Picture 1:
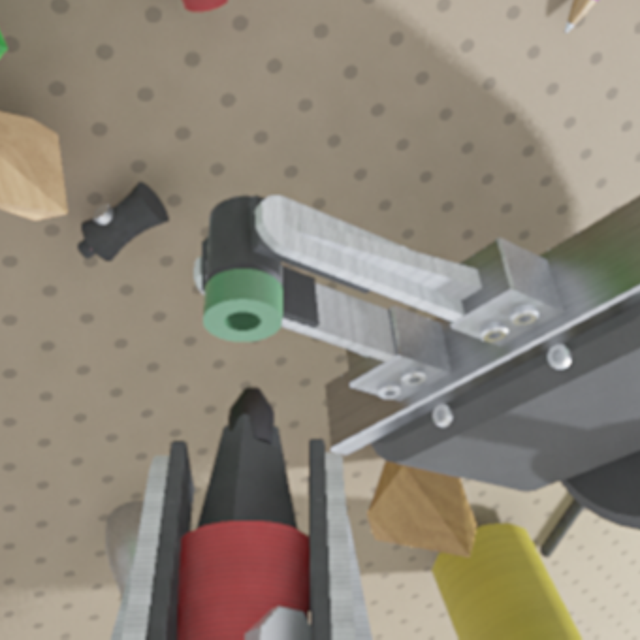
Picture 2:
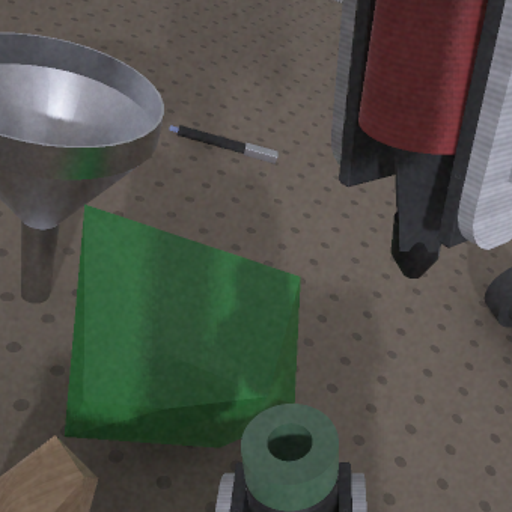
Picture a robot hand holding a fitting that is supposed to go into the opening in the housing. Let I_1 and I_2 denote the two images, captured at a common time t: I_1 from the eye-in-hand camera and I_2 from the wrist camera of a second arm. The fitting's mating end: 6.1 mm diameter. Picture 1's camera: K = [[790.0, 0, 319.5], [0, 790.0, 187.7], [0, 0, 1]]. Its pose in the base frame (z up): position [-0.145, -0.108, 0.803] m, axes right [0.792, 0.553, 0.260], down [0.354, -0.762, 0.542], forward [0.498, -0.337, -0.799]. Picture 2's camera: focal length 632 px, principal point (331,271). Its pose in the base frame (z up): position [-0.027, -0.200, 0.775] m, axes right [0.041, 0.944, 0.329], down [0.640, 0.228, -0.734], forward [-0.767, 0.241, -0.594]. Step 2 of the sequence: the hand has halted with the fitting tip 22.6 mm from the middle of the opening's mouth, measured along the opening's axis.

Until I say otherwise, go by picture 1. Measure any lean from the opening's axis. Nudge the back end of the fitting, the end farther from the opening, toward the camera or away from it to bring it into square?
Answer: Away from it

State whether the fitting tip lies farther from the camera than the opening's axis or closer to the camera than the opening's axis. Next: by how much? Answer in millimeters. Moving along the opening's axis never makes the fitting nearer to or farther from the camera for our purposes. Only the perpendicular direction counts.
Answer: 18.8 mm closer

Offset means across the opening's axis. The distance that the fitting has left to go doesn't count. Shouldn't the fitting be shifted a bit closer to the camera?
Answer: No

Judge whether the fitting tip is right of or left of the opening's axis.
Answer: Right

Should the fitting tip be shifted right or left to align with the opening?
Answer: Left
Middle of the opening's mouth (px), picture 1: (242,321)
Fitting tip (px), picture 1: (252,391)
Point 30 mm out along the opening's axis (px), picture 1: (238,497)
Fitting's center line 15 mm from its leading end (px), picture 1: (248,501)
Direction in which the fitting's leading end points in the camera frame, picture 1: [-0.03, -0.72, 0.69]
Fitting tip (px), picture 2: (412,272)
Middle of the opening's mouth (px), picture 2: (289,441)
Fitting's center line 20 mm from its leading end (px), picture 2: (430,127)
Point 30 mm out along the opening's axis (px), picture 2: (278,273)
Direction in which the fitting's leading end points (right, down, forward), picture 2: [-0.02, 0.81, 0.58]
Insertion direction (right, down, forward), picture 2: [0.00, 0.79, 0.62]
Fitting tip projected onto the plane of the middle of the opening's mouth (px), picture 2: (400,389)
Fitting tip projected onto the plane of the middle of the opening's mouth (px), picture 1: (254,256)

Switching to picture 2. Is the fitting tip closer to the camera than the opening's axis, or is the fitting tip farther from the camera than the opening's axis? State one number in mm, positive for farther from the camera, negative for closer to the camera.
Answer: +10.2

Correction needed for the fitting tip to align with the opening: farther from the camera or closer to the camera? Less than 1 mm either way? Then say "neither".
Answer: Closer

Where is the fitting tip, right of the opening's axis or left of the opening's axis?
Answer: Right

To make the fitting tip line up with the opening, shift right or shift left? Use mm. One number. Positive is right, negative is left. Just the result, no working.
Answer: -15.9
